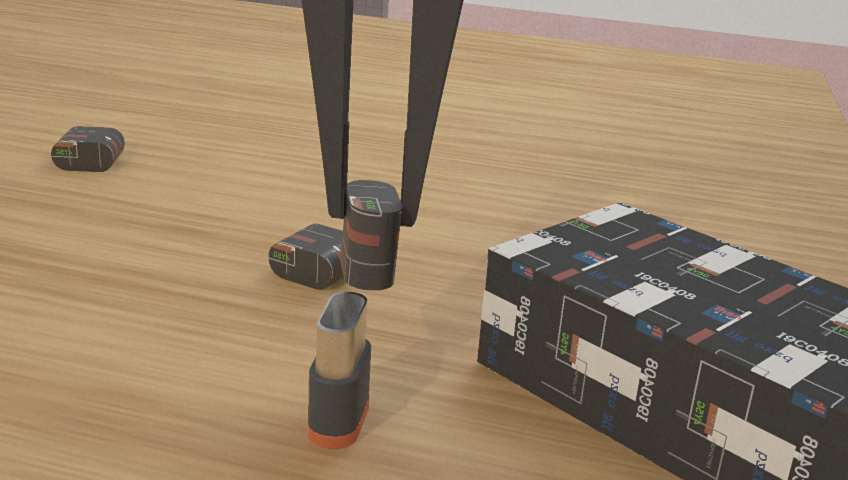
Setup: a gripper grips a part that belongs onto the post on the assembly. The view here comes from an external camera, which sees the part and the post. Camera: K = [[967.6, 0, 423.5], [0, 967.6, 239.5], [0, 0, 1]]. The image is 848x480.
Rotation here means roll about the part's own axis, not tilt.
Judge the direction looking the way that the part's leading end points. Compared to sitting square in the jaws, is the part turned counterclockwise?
Yes
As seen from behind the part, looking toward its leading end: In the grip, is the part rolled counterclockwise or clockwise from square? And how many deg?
18° counterclockwise
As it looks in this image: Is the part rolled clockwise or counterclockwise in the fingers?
Counterclockwise
